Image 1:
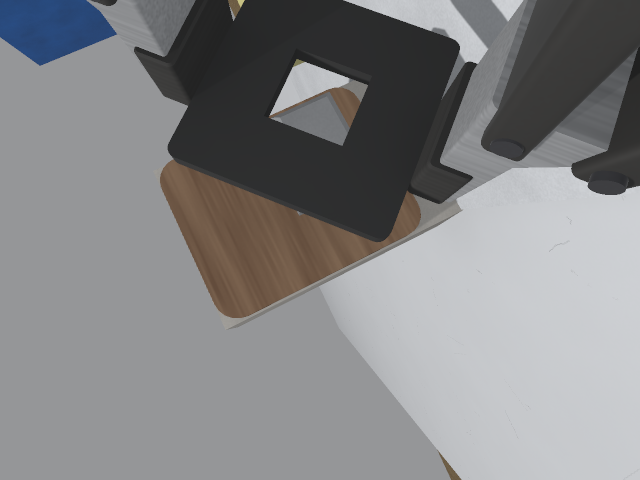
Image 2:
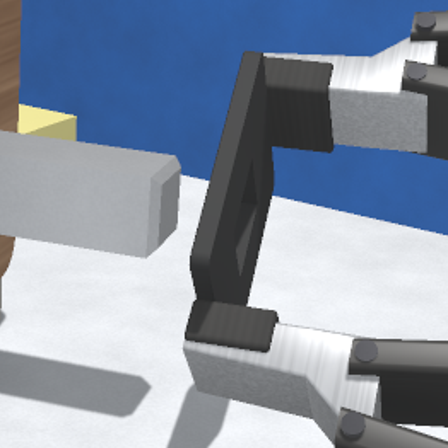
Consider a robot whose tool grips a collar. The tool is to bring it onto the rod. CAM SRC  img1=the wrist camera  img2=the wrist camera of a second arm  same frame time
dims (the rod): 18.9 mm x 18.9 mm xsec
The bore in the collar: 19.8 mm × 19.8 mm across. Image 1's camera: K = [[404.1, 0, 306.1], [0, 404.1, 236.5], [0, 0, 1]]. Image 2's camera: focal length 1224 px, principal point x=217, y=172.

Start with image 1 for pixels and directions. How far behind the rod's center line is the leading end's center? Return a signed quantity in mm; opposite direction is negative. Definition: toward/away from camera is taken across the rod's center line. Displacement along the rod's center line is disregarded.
-0.3
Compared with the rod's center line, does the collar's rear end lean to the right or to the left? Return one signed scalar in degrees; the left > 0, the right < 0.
1
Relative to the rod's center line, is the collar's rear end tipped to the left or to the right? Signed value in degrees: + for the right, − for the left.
-1
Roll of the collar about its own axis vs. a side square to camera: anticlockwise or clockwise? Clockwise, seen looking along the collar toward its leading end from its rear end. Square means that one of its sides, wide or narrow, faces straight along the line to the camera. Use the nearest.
Clockwise
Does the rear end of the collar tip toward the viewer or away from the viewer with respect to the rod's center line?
Away
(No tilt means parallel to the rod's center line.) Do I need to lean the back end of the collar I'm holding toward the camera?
Yes.
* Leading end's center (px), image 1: x=318, y=104
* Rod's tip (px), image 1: x=315, y=128
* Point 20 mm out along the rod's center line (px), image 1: x=319, y=90
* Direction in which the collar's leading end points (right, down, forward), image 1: [-0.01, 0.22, 0.97]
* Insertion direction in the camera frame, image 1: [-0.02, 0.19, 0.98]
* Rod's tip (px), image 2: x=169, y=207
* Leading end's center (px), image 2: x=228, y=216
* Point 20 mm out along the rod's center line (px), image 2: x=255, y=220
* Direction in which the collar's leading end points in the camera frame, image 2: [-0.97, -0.13, 0.19]
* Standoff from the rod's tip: 13.8 mm
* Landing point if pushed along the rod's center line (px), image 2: x=169, y=207
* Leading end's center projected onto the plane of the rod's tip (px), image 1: x=315, y=129
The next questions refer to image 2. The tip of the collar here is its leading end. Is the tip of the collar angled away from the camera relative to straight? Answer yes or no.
no
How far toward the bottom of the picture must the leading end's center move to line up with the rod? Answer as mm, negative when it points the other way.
0.0
